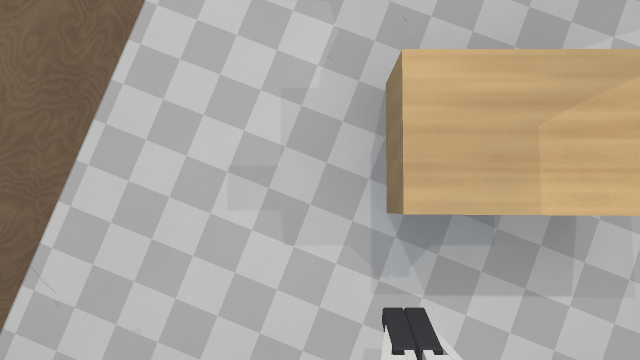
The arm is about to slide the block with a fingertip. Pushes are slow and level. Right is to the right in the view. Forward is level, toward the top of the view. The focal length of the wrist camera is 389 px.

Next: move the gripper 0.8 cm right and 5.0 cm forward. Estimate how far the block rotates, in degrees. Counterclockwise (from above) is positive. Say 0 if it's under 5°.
-15

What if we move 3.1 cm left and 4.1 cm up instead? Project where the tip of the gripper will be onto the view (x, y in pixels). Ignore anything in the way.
(311, 359)

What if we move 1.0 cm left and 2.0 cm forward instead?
(375, 258)

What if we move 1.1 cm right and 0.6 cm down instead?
(429, 311)
